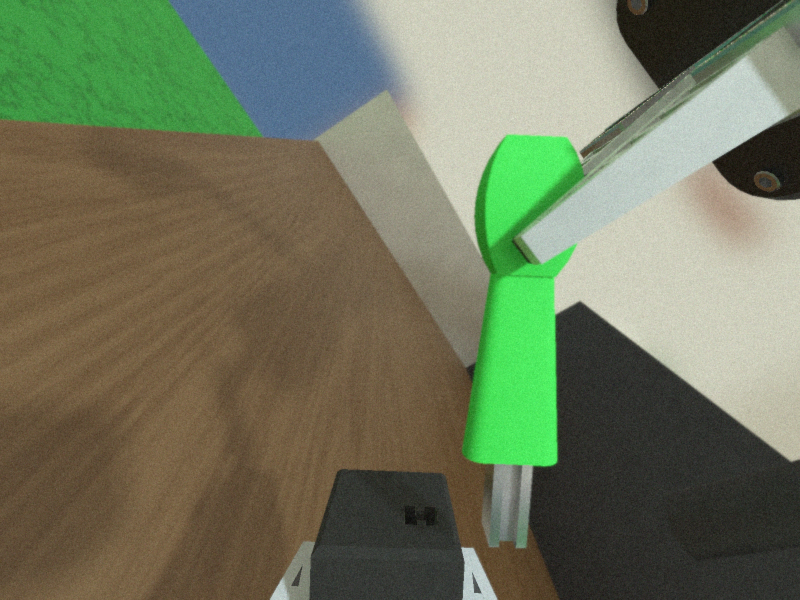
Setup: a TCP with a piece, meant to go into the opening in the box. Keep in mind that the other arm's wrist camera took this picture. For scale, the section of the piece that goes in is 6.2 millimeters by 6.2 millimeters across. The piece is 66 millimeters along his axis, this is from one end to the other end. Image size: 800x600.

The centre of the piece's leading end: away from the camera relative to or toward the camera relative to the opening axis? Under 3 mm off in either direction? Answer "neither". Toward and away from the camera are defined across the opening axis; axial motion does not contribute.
Toward
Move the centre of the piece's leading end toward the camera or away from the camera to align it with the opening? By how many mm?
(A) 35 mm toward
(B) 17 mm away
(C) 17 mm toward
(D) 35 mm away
B
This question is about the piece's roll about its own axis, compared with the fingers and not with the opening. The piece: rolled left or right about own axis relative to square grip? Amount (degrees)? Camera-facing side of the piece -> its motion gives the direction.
0.0°
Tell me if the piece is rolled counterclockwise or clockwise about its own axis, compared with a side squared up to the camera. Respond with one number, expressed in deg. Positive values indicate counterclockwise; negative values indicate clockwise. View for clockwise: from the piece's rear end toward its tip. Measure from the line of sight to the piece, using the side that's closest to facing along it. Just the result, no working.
16.4
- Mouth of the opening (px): [420, 514]
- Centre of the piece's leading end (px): [502, 535]
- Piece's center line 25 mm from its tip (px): [513, 395]
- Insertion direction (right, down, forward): [-0.04, 1.00, 0.07]
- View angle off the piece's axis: 55.8°
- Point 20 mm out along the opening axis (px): [425, 426]
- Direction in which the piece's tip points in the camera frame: [-0.04, 0.99, 0.10]
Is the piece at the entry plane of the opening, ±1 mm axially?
No
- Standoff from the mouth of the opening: 9 mm
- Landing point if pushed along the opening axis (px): [499, 582]
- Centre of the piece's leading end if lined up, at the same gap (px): [422, 477]
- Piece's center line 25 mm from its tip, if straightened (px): [511, 393]
